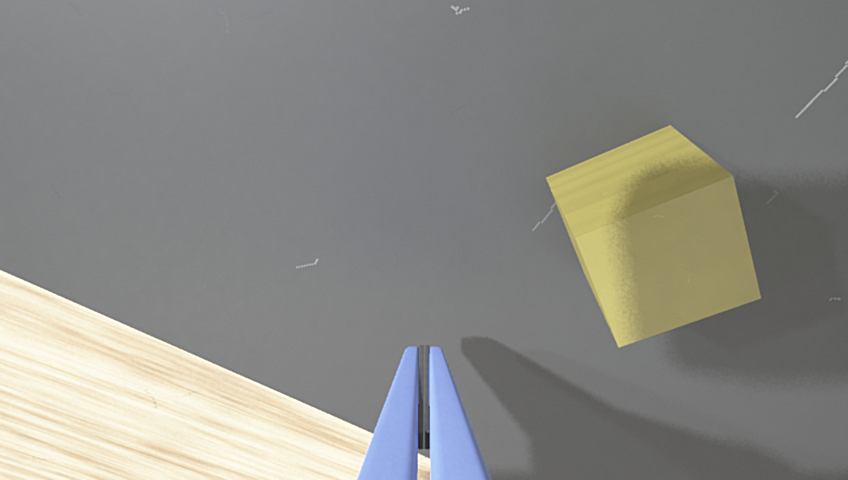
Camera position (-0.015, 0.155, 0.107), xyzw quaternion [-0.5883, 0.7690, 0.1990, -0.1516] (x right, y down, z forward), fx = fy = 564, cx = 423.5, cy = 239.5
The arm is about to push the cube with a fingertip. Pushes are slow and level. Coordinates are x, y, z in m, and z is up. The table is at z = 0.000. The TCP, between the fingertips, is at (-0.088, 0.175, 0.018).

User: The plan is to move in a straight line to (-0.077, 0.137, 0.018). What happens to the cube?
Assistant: It slides along with almost no turn.
